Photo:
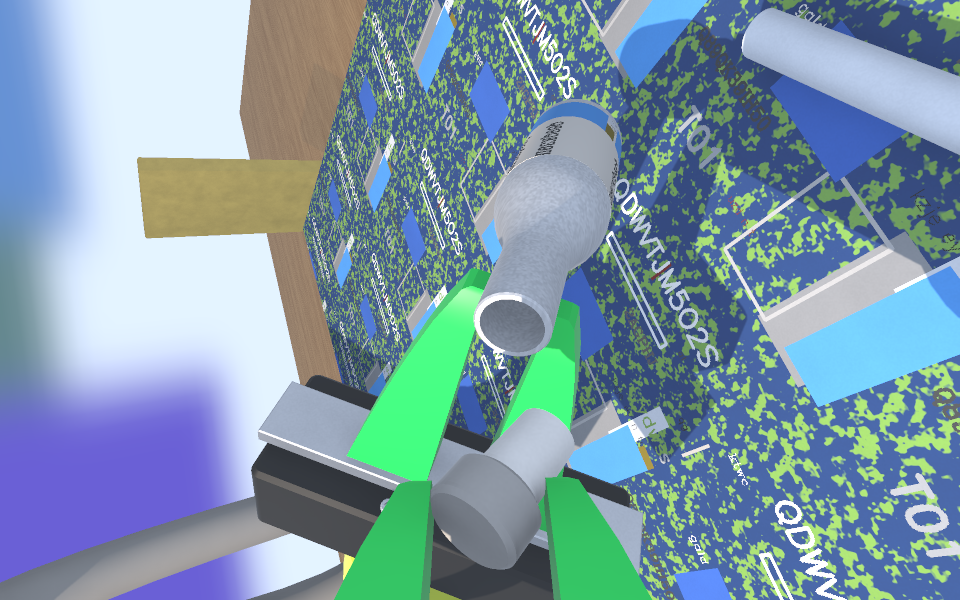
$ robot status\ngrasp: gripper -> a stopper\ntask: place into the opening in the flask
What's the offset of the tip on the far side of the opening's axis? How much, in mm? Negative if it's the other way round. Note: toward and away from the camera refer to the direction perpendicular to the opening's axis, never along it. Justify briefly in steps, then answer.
Tip at (546, 433), opening at (511, 326)
Gap along the axis ≈ 14.6 mm
Pushed straight in, it lands at (557, 383)
Its miss has a component of 41.6 px farther from the camera
Scale that way ≈ 3.47 px/mm
Offset = 41.6 / 3.47 = 12.0 mm
Answer: +12.0
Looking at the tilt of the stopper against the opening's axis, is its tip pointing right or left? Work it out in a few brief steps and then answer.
Tip at (546, 433)
20 mm back along its center line: (488, 505)
If it were straight, that would be at (527, 521)
The difference has a component of 42.1 px left
At about 5.82 px/mm, that's 42.1 / 5.82 = 7.2 mm
Its tail end leans asin(7.2 / 20) = 21° that way, so its tip points right
Answer: right
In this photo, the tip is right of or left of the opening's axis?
right
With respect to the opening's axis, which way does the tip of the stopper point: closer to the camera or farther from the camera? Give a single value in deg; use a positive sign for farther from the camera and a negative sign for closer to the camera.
-4
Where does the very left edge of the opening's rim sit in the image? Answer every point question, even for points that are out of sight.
(480, 317)
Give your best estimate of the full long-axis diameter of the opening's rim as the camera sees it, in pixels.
67 px
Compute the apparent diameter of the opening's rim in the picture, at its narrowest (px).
51 px
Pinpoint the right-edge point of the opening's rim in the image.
(544, 335)
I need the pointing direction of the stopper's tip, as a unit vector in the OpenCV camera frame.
[0.59, -0.48, 0.65]
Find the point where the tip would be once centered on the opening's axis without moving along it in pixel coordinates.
(495, 373)
